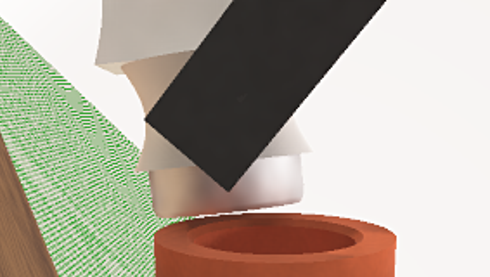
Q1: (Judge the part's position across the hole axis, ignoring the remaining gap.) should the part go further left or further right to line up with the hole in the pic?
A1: further right

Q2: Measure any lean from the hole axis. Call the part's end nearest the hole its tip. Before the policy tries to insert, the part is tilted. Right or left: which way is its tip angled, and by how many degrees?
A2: Right, 6 degrees

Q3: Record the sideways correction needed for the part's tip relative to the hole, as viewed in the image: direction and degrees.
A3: Left, 6°

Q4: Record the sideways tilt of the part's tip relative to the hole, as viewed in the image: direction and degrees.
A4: Right, 6°

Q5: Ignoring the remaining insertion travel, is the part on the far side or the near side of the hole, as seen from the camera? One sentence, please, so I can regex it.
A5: It is on the far side.

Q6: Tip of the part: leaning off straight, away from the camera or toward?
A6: Toward
